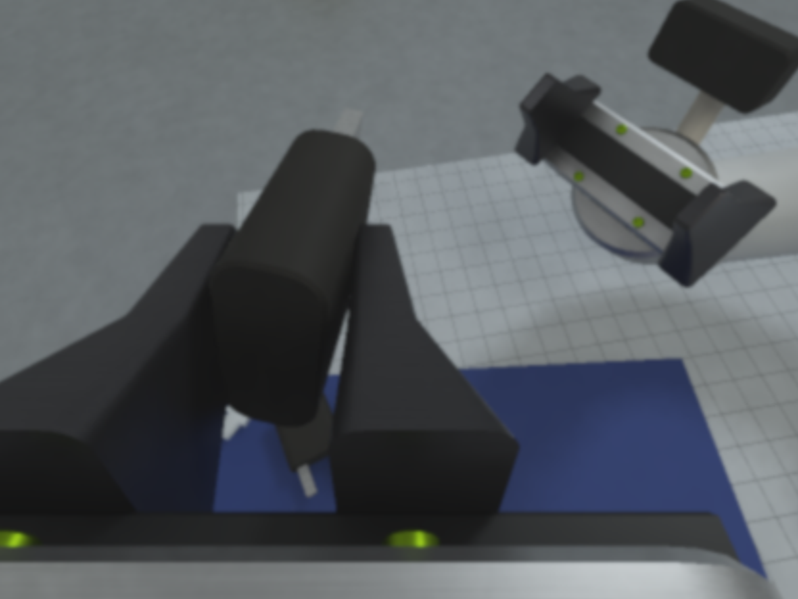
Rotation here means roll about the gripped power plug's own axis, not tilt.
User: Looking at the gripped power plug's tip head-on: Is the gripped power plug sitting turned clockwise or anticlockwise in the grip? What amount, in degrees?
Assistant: 8° anticlockwise
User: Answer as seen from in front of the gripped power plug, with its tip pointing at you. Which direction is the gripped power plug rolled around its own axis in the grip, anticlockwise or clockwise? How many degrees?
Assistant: 8° anticlockwise
